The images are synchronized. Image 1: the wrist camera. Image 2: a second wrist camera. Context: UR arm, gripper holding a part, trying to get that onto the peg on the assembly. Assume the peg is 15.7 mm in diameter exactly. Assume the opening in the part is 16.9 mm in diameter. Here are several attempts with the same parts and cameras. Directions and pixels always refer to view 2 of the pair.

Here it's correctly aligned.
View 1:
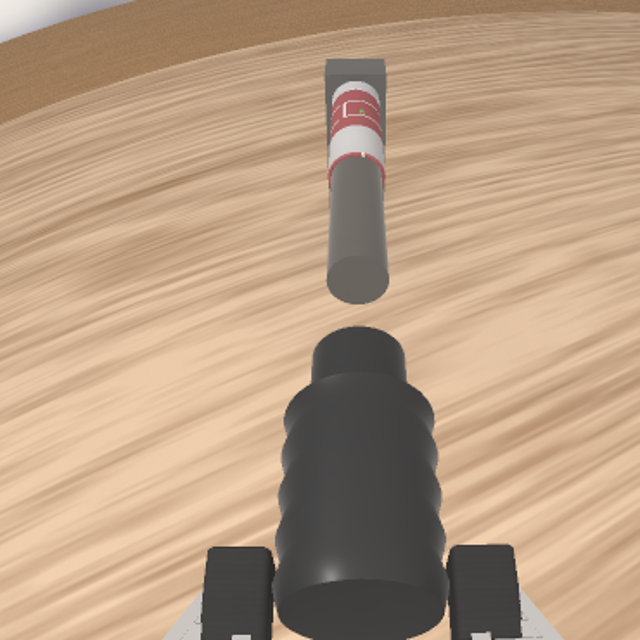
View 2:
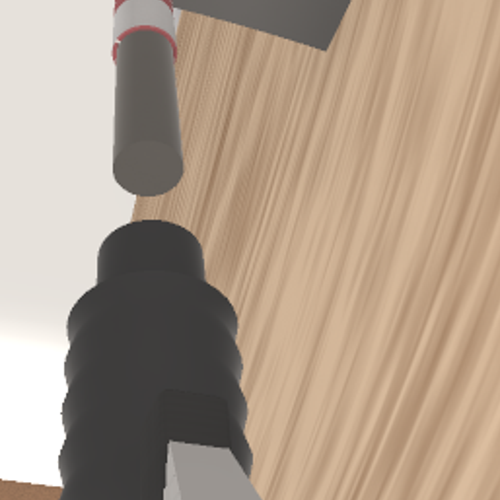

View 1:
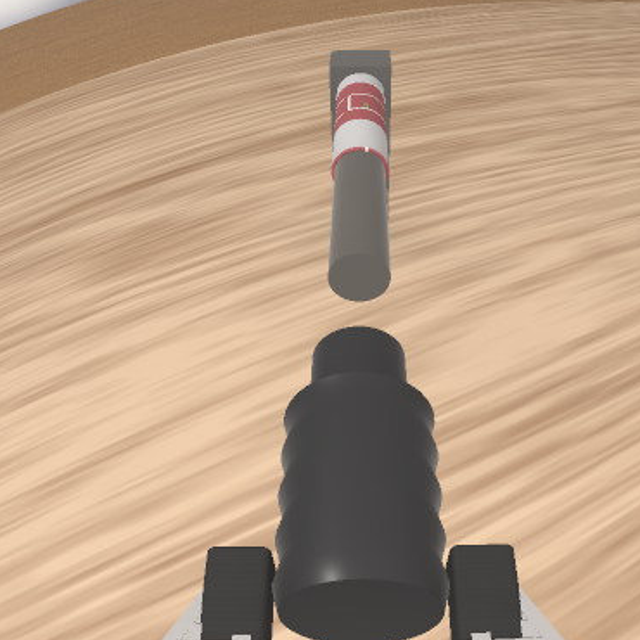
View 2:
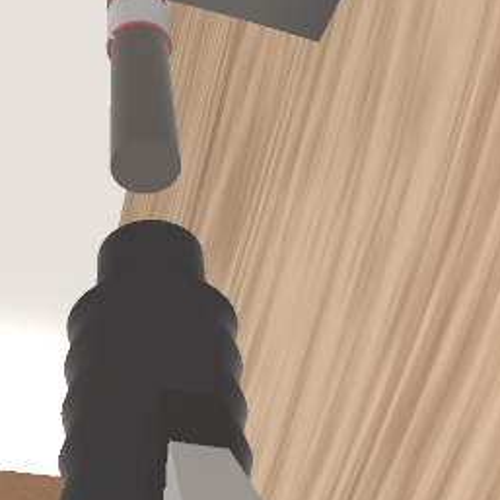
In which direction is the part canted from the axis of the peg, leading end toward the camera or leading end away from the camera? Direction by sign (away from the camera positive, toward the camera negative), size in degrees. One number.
1

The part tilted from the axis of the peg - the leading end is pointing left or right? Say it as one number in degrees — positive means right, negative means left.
1

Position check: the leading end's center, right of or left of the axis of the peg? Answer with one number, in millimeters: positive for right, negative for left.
0.0

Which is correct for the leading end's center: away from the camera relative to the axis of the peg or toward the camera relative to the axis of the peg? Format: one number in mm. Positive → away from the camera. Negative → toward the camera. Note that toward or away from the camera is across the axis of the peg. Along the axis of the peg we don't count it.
0.0

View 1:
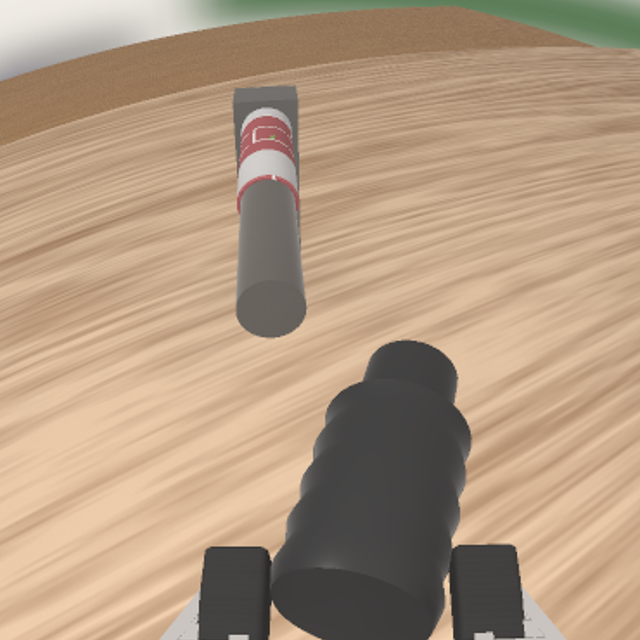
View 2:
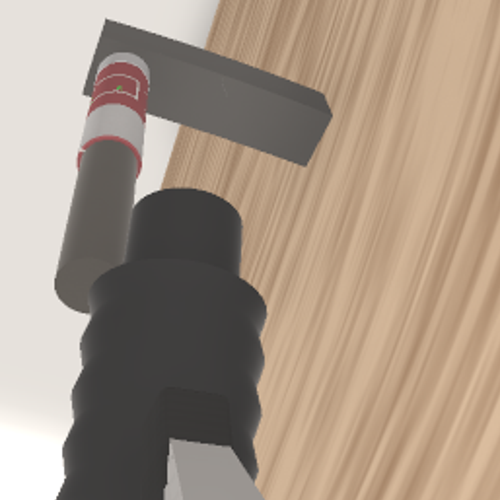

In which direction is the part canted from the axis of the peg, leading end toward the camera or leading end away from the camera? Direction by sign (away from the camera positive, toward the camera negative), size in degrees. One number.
-20

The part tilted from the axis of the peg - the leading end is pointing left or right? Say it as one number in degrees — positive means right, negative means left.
3

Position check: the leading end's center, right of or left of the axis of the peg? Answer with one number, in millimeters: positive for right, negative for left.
17.9

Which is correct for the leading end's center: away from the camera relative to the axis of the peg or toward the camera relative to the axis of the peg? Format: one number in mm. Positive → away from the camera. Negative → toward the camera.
-26.7

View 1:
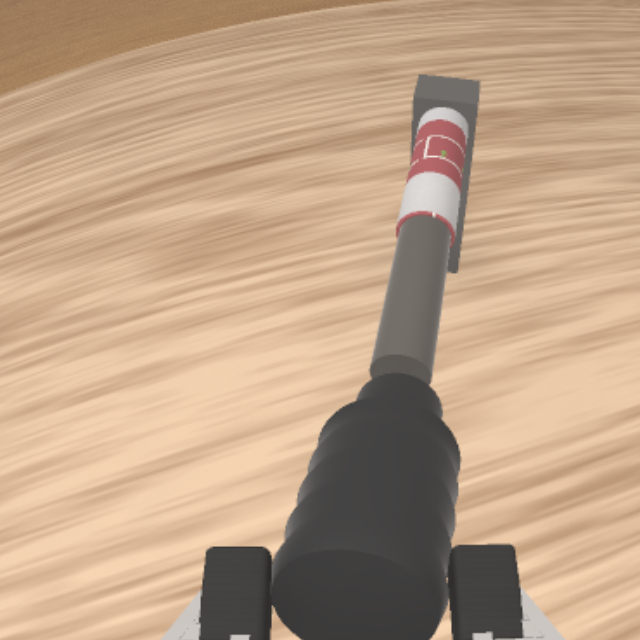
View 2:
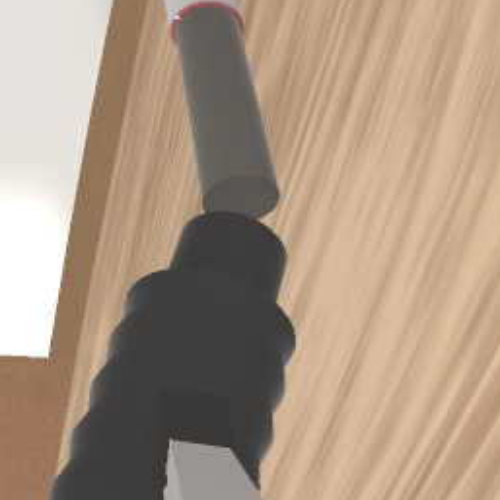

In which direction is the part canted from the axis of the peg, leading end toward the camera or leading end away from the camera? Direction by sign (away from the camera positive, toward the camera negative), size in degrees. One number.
11

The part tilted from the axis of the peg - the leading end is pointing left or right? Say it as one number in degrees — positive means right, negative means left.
19

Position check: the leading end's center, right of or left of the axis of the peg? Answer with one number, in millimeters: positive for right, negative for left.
-3.1

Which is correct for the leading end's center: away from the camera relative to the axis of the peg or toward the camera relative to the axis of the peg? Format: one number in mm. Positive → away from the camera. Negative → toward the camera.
-3.2

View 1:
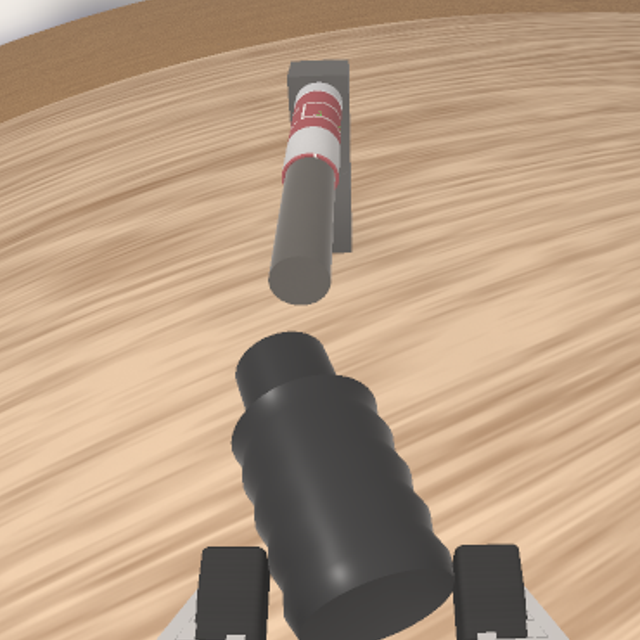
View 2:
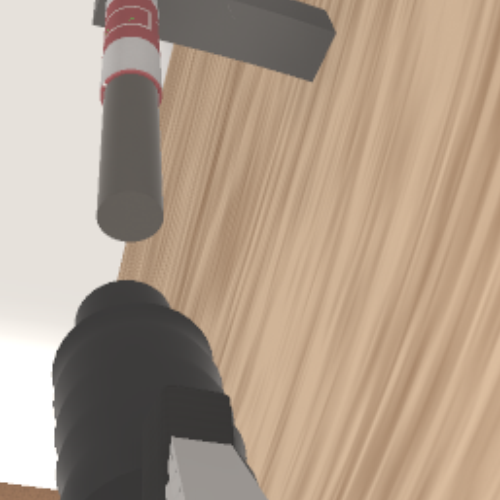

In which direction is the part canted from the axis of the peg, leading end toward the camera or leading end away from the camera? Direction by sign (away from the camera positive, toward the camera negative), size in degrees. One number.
18

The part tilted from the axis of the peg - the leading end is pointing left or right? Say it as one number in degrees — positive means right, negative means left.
-6

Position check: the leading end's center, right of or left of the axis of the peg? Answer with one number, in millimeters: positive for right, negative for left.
-1.1

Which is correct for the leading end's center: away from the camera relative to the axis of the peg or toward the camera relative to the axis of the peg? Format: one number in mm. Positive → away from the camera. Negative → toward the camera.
2.1
